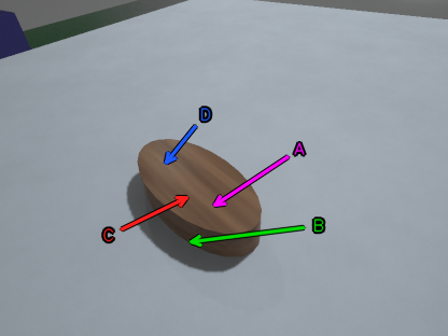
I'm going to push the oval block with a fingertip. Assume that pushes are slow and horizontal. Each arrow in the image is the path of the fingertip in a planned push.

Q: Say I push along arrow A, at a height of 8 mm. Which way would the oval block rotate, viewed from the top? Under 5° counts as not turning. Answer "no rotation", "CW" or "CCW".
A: CW
